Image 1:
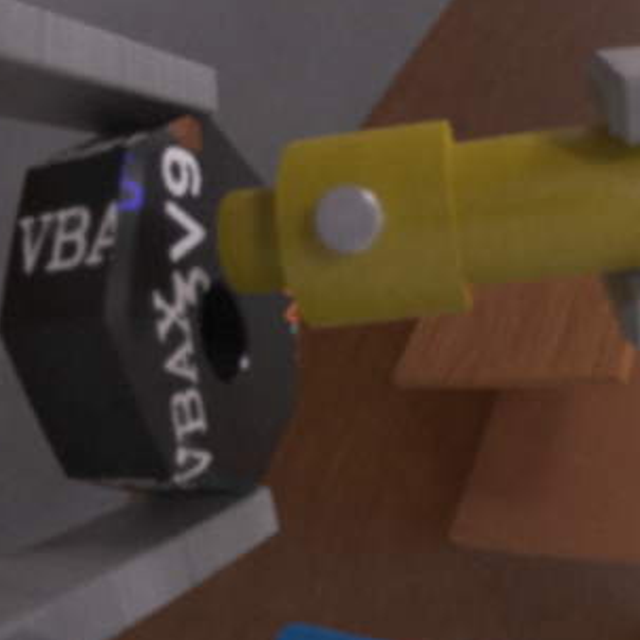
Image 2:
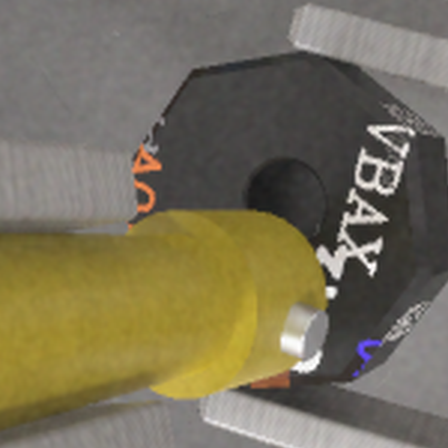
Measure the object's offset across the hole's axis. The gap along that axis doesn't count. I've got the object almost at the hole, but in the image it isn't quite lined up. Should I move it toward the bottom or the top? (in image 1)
bottom
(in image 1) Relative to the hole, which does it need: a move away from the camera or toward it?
away
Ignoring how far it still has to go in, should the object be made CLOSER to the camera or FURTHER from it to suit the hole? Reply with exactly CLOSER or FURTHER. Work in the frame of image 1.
FURTHER
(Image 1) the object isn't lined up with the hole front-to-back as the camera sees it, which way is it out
forward, toward the camera
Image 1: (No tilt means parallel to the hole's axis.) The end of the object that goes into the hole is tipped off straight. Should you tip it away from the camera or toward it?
away
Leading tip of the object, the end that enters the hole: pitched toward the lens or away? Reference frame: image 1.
Toward the lens
